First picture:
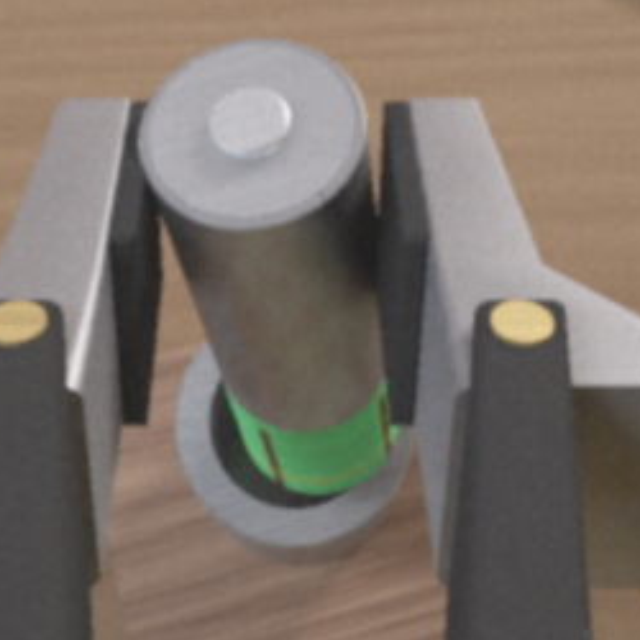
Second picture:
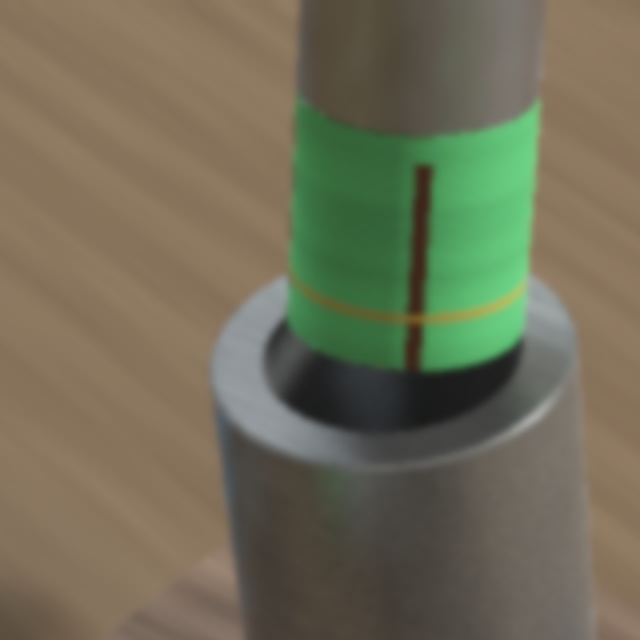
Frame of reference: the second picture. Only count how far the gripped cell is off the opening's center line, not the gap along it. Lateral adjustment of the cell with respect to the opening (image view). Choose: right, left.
Left

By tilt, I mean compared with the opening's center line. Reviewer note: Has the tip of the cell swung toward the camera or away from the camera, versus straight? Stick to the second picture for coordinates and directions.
The tip has swung 11° toward the camera.

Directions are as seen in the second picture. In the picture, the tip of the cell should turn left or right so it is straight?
right

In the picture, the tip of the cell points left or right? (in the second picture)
left

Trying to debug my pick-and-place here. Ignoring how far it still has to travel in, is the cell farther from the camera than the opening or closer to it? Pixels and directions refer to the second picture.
Closer

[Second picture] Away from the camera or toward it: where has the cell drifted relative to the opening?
Toward it
